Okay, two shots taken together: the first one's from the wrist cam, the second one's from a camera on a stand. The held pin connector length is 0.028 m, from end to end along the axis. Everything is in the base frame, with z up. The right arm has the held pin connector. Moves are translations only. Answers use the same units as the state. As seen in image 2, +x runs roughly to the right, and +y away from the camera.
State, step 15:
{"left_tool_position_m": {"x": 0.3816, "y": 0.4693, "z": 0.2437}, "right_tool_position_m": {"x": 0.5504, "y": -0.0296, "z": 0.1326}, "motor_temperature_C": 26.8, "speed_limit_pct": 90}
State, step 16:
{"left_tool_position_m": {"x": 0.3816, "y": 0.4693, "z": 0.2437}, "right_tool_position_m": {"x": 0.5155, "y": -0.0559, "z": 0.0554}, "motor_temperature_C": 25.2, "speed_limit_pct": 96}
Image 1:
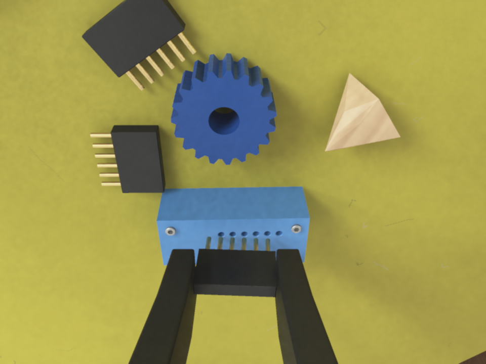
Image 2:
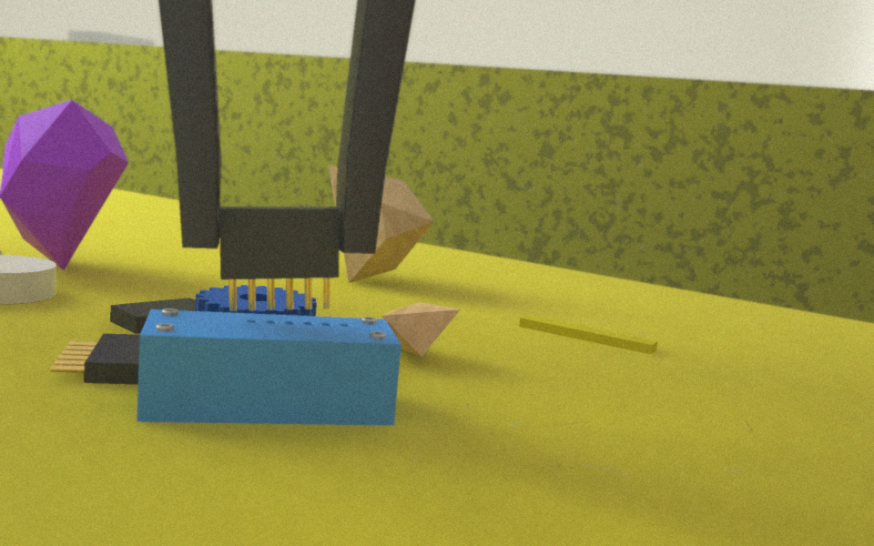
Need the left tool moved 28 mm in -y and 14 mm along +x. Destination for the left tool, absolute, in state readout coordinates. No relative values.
{"x": 0.3956, "y": 0.4413, "z": 0.2437}
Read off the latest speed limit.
96%
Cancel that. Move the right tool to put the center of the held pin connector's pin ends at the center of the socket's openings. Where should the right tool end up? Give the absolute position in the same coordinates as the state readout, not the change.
{"x": 0.5209, "y": -0.0554, "z": 0.0518}
